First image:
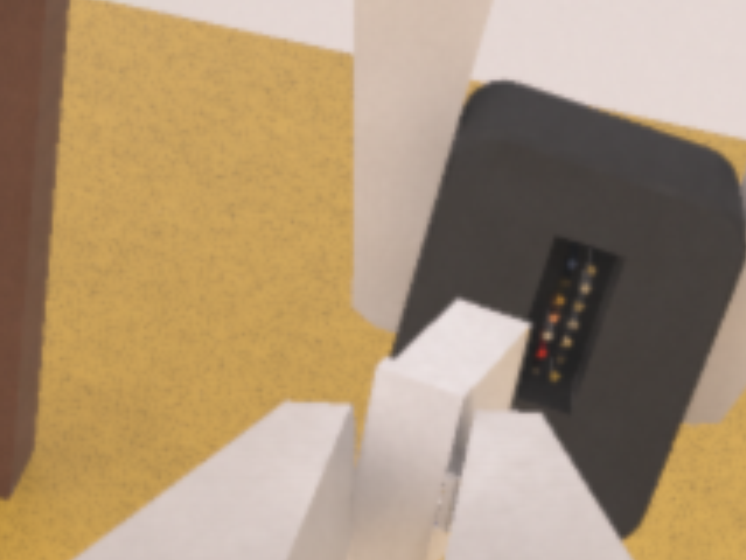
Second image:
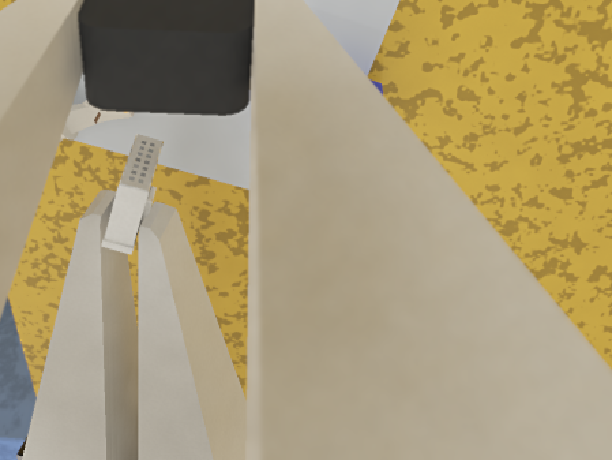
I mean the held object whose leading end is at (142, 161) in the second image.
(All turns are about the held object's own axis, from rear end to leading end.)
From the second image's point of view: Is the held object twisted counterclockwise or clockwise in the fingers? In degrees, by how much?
Counterclockwise, 11.9°

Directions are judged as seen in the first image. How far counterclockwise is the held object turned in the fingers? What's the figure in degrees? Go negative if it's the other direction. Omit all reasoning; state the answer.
-11.9

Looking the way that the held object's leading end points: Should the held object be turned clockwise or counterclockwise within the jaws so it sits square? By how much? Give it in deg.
Counterclockwise, 11.9°

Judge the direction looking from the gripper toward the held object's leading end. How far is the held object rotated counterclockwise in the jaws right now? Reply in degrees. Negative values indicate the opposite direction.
-11.9
